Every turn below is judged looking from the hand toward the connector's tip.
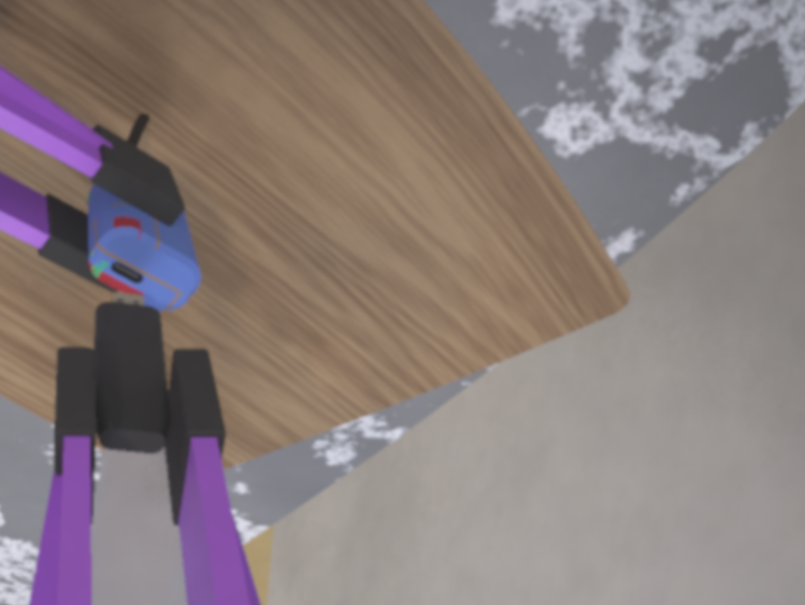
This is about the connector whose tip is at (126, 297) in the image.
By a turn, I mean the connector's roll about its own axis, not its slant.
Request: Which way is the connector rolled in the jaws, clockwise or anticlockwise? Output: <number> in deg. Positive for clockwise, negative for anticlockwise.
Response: 6
